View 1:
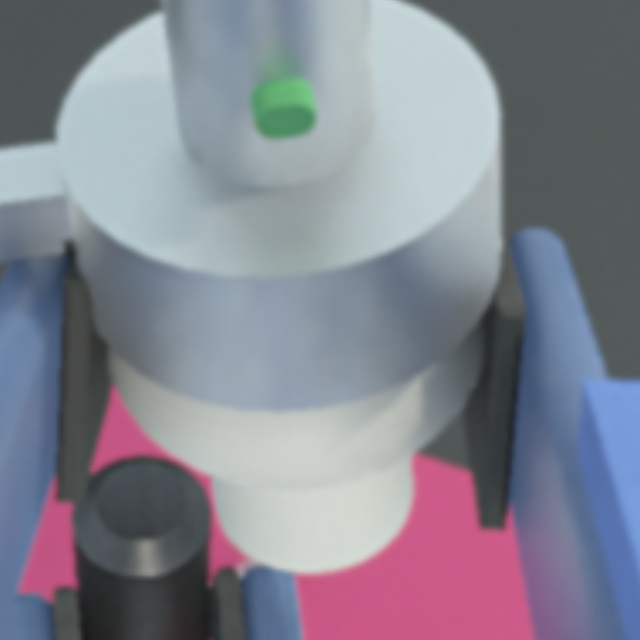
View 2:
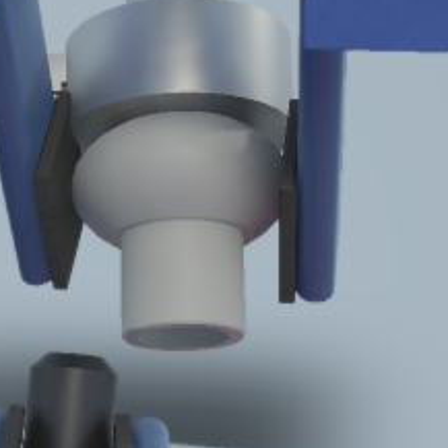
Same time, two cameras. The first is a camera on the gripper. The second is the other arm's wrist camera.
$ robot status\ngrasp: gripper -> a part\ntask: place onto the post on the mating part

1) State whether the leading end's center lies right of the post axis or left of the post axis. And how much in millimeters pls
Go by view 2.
Right, 13.5 mm

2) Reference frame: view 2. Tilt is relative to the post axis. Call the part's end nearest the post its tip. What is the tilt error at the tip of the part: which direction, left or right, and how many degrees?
Right, 5°

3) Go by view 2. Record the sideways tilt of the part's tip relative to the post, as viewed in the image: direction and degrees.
Right, 5°

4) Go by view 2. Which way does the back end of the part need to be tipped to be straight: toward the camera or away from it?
The back end needs to be tipped toward the camera.

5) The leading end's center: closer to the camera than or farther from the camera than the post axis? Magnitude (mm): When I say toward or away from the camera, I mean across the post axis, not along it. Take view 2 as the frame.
Closer, 2.6 mm
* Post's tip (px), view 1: [141, 501]
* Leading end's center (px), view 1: [313, 494]
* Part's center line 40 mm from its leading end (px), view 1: [276, 113]
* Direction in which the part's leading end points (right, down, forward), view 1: [0.07, 0.76, 0.64]
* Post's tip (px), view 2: [75, 355]
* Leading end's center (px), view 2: [183, 338]
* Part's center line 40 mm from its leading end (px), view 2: [177, 45]
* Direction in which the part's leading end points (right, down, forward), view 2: [0.00, 0.97, -0.26]
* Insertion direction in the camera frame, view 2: [-0.09, 0.99, -0.12]
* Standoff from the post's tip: 3.2 mm
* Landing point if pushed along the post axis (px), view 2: [181, 363]
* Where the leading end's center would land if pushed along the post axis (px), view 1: [311, 515]
